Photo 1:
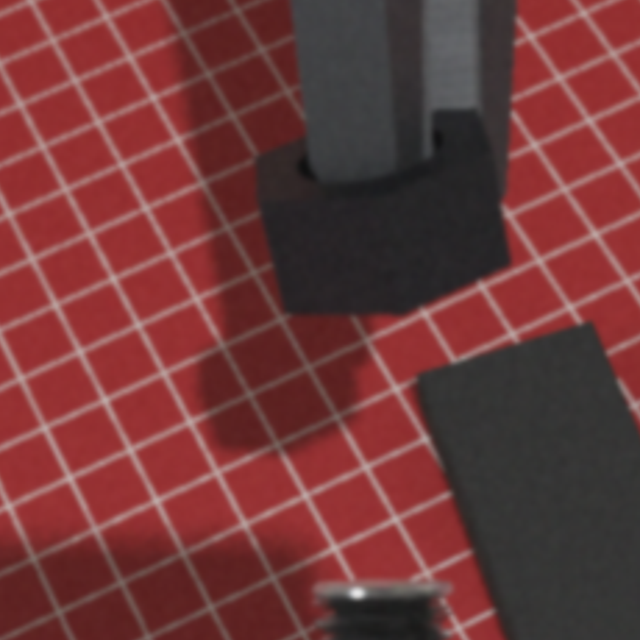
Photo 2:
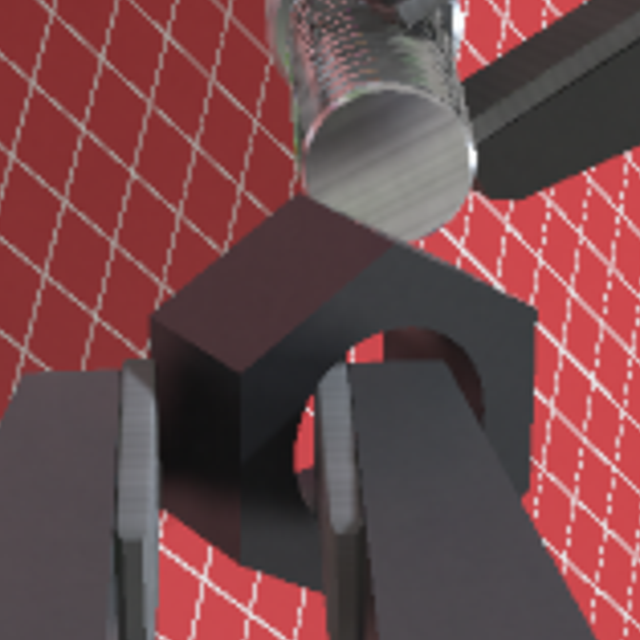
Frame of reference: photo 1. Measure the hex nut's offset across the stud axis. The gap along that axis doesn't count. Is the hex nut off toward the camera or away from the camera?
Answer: away from the camera

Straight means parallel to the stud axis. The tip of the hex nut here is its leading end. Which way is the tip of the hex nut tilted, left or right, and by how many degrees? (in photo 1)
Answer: Right, 11 degrees

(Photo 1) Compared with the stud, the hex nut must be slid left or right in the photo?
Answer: Left

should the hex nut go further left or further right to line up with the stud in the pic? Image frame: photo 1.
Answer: further left

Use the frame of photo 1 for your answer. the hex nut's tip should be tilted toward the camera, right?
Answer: yes
